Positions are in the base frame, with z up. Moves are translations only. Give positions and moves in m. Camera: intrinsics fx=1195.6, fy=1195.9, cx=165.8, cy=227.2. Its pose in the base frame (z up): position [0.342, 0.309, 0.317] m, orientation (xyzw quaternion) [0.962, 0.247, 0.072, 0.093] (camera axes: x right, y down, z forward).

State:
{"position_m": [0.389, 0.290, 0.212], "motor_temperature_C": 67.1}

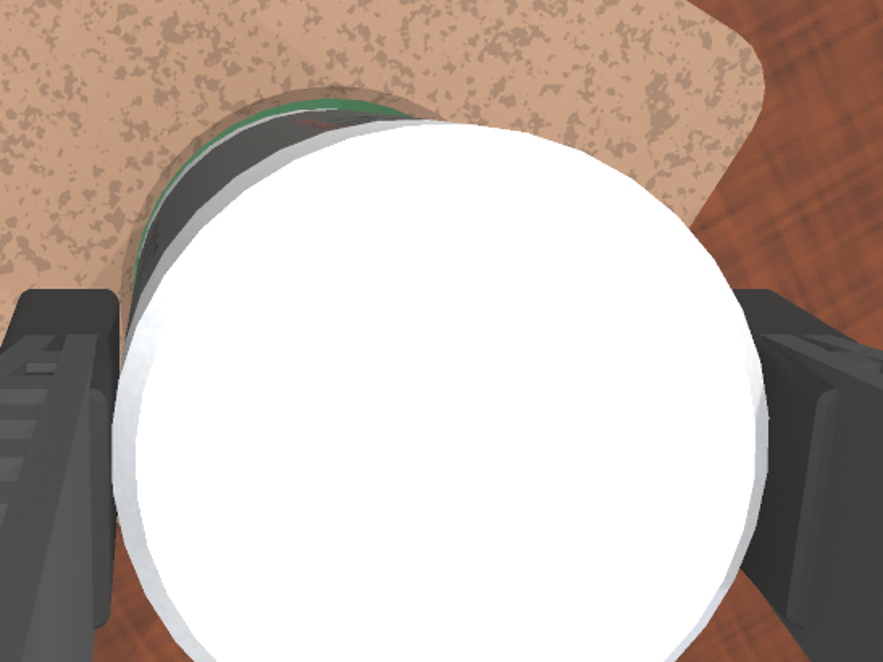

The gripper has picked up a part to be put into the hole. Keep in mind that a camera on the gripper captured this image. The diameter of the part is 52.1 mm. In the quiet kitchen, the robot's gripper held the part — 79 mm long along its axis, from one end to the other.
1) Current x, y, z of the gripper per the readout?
[0.389, 0.290, 0.212]

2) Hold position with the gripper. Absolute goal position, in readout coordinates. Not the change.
[0.389, 0.290, 0.212]

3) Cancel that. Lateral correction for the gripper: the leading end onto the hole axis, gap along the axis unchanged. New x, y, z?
[0.393, 0.289, 0.212]
